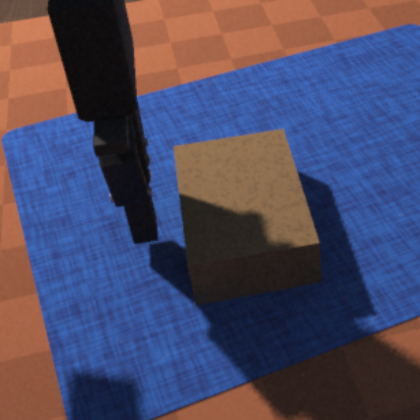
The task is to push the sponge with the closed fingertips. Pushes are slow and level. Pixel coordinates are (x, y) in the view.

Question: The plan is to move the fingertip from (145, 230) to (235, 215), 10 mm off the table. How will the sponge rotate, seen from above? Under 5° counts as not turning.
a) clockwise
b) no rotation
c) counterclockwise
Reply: b
